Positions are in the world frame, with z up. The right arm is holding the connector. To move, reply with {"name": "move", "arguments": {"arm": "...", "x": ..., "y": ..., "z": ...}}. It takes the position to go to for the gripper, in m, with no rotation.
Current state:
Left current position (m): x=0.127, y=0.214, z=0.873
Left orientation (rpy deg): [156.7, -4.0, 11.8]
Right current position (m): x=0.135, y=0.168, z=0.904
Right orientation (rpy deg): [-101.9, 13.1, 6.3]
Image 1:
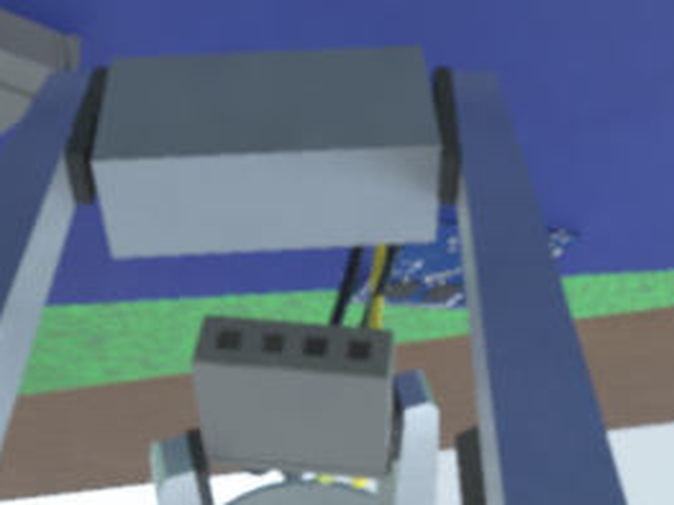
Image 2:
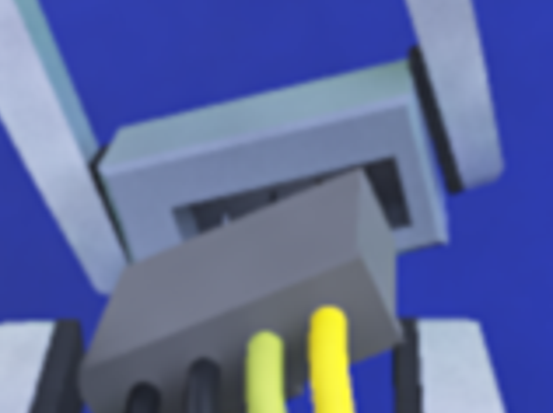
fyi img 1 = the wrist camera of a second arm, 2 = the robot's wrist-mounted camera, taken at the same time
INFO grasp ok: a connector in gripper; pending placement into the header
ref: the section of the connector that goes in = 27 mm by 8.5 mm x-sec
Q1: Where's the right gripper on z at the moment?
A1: 0.904 m
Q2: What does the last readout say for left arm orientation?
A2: [156.7, -4.0, 11.8]
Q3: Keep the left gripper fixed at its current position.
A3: {"name": "move", "arguments": {"arm": "left", "x": 0.127, "y": 0.214, "z": 0.873}}
